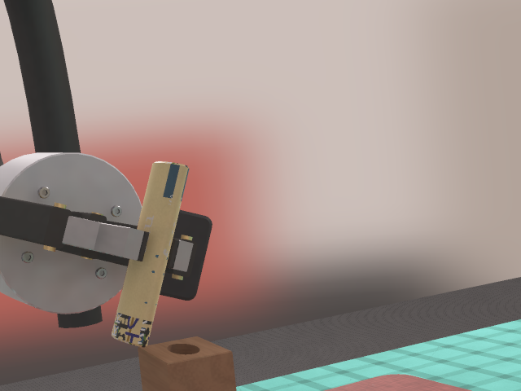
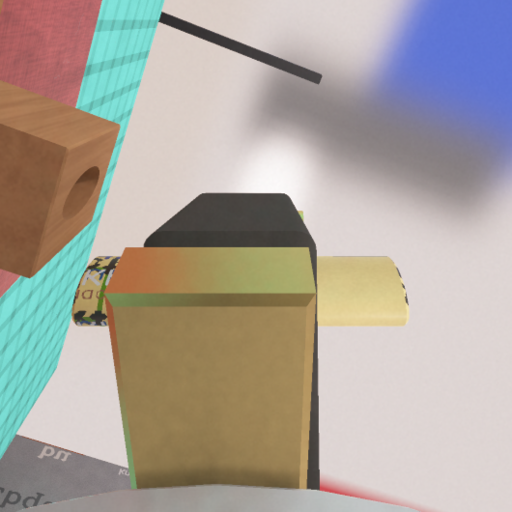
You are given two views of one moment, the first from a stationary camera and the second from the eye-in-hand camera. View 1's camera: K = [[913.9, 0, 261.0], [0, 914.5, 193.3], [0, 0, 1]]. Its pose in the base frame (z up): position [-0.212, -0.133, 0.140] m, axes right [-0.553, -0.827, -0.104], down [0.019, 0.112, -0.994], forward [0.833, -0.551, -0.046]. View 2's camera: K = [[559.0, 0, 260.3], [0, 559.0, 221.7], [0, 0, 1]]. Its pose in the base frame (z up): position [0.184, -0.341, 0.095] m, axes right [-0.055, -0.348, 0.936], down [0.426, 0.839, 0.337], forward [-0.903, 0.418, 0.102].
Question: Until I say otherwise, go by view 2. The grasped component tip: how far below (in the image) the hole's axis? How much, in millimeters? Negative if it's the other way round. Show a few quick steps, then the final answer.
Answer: Tip at (87, 289), hole at (82, 192)
Gap along the axis ≈ 6.4 mm
Pushed straight in, it lands at (57, 279)
Its miss has a component of 90.5 px toward the bottom of the picture
Scale that way ≈ 4.95 px/mm
Offset = 90.5 / 4.95 = 18.3 mm
So: 18.3
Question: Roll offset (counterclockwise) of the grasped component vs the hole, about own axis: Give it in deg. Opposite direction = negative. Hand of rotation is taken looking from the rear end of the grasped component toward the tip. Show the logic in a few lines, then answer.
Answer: Across its tip, its midline runs from (84, 271) to (89, 306)
Matched to the hole, that would run from (85, 269) to (88, 308)
So it's rolled about 10° counterclockwise
So: 10
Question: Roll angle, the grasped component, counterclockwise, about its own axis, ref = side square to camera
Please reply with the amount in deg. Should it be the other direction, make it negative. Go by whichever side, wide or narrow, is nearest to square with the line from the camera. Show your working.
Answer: Across its tip, its midline runs from (84, 271) to (89, 306)
Square to the camera, that would run from (87, 268) to (86, 309)
So it's rolled about 32° counterclockwise
So: 32
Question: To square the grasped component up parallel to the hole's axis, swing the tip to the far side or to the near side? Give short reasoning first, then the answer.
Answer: If it were straight, the grasped component would be seen about 82° from end-on
It's seen about 73° from end-on
Its rear end leans 82 - 73 = 9° to the near side, so its tip points to the far side
So: near side
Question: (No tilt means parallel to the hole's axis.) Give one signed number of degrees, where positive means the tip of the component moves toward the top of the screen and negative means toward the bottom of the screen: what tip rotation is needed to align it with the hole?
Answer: 19
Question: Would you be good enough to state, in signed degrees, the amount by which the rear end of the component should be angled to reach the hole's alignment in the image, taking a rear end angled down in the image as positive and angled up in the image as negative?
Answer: +19°
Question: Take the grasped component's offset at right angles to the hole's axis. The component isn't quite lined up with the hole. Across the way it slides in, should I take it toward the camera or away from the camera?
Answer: toward
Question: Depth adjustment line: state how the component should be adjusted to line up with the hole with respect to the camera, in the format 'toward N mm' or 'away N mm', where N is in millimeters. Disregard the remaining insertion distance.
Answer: toward 8.5 mm
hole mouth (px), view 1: (183, 348)
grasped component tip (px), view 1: (128, 341)
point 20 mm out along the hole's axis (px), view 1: (177, 294)
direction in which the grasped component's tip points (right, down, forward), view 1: [-0.22, 0.97, -0.10]
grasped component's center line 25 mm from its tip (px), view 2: (205, 289)
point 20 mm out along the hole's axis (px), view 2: (178, 225)
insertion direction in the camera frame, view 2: [-0.94, -0.34, -0.10]
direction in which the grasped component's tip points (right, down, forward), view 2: [-1.00, 0.00, 0.00]
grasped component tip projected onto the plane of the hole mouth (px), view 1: (130, 359)
